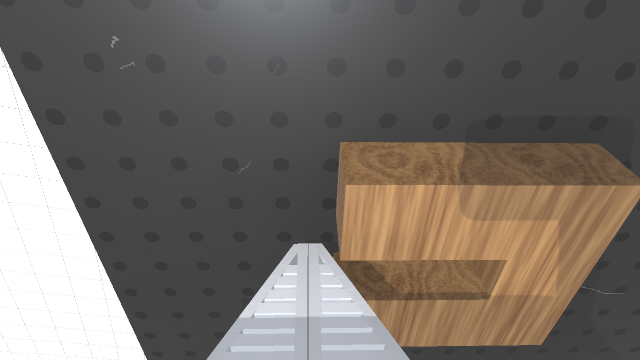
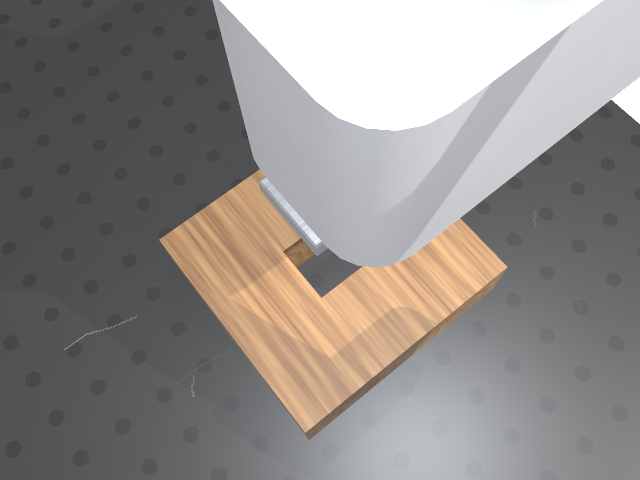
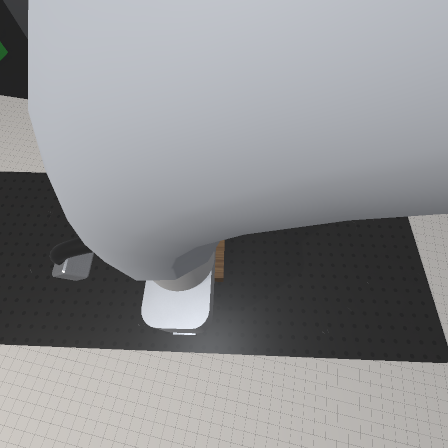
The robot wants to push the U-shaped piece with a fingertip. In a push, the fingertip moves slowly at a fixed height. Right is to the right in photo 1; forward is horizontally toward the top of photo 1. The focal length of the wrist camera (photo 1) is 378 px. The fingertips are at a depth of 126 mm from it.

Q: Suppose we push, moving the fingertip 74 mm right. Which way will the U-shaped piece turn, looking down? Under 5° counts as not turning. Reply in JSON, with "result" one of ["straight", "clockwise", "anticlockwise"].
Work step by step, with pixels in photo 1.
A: The push goes from (308, 248) to (528, 244).
In photo 1, it goes mostly right.
The center of mass is at (460, 255). Projected to the push's height, it's at (456, 246).
The push's line passes through the center of mass.
Pushing right, through the center of mass, slides it with almost no turn.
Answer: {"result": "straight"}
